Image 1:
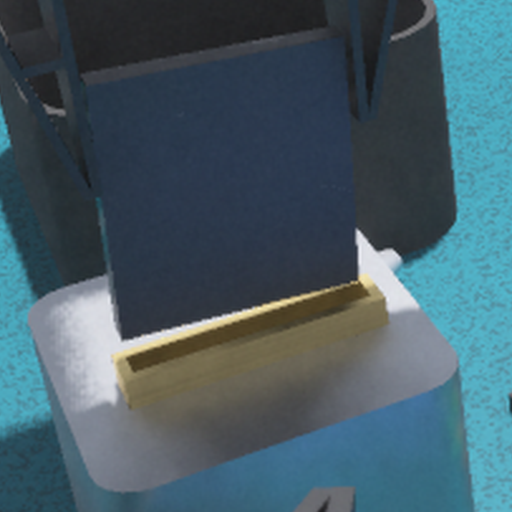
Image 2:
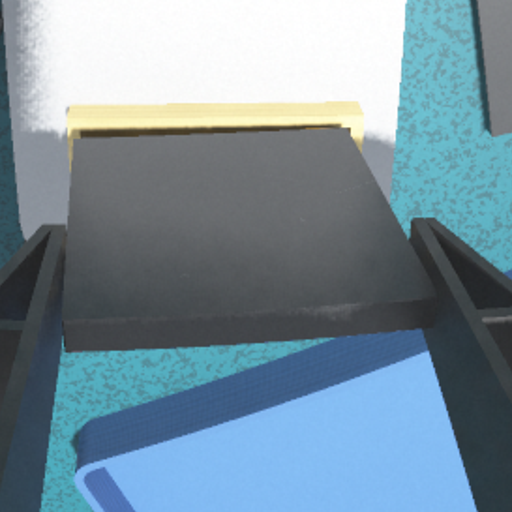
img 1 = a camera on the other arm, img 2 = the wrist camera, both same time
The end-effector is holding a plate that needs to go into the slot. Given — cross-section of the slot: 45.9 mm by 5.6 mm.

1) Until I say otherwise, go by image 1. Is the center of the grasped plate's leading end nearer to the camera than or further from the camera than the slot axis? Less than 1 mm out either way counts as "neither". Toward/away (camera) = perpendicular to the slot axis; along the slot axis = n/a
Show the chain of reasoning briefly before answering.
Image 1: leading end at [240, 304], slot at [250, 325]
Image 2: leading end at [211, 146], slot at [216, 144]
Let g be the gap along the axis, d the offset away from image 1's camera, and s the offset to the right in image 1
s ≈ -1.2 mm
In image 1 it looks 4.1 mm out along the axis: 0.83 g + 0.55 d = 4.1
In image 2 it looks 0.3 mm out along the axis: 0.43 g - 0.86 d + 0.26 s = 0.3
Solving: g = 4.1 mm, d = 1.3 mm
So: further
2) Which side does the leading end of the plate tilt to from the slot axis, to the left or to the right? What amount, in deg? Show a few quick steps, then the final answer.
Leading end at [240, 304]
50 mm back along its center line: [214, 55]
If it were straight, that would be at [194, 60]
The difference has a component of 20.4 px to the right
At about 5.98 px/mm, that's 20.4 / 5.98 = 3.4 mm
Its tail end leans asin(3.4 / 50) = 4° that way, so its leading end points to the left
So: 4° left
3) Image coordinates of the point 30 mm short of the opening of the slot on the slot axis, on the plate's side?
[225, 185]
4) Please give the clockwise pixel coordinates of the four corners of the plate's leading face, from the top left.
[115, 328], [350, 269], [359, 281], [121, 342]
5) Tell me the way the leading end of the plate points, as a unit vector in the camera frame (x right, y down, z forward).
[0.00, 0.89, 0.47]
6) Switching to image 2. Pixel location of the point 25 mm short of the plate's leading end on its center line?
[229, 222]
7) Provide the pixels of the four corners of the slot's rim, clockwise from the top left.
[79, 130], [351, 127], [349, 156], [81, 159]
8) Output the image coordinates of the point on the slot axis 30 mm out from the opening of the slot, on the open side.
[223, 234]
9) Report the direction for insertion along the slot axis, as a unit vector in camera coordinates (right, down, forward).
[-0.03, -0.32, 0.95]
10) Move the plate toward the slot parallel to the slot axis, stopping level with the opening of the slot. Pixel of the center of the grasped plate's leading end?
[211, 136]
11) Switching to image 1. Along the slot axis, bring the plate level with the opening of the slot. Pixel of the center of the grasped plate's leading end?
[243, 322]
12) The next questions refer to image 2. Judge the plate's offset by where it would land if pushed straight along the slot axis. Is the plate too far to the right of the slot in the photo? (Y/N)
N
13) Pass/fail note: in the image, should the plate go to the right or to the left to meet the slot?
To the right
